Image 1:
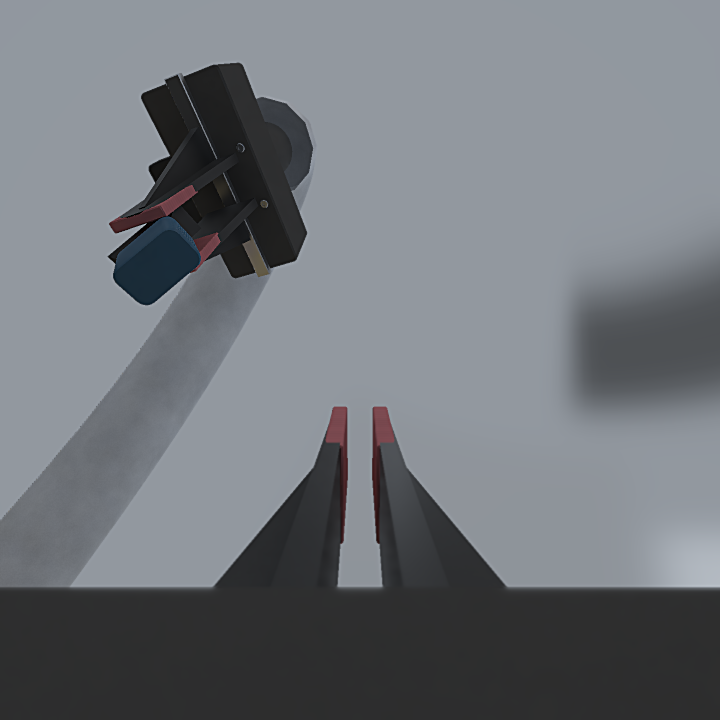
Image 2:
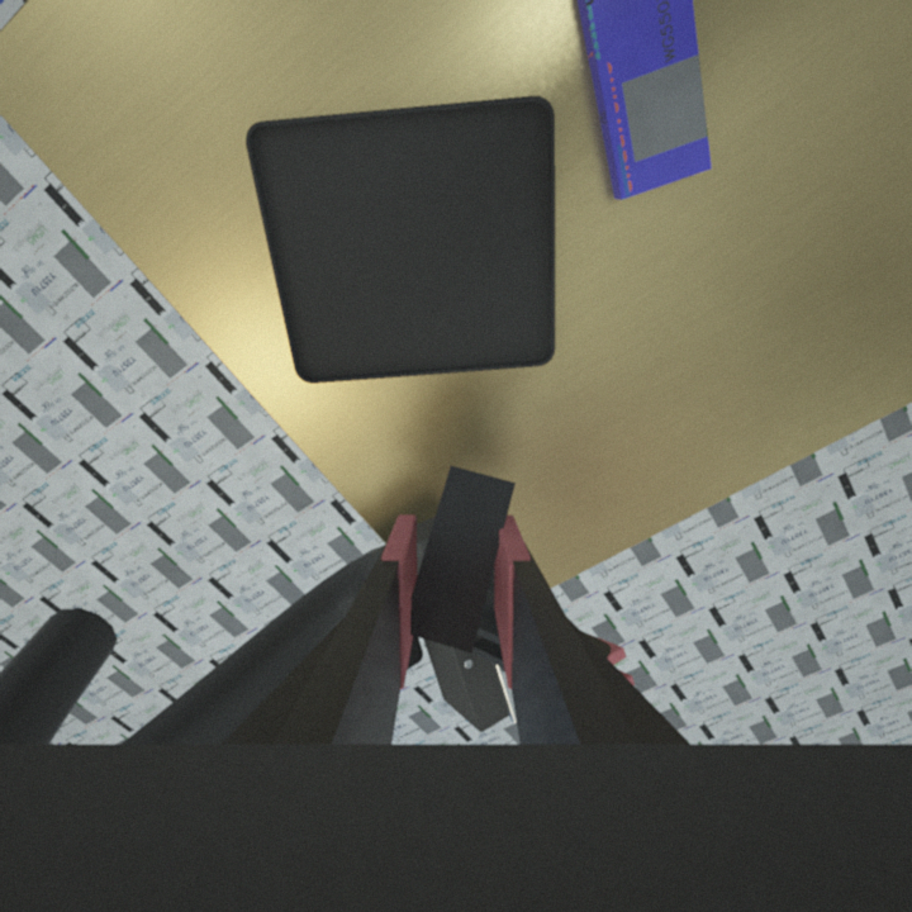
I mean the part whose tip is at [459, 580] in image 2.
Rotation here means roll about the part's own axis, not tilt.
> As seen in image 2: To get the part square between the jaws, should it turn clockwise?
no
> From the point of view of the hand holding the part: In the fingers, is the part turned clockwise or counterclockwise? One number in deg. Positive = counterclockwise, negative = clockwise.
-16
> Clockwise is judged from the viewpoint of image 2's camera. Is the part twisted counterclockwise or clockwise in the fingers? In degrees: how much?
clockwise, 16 degrees
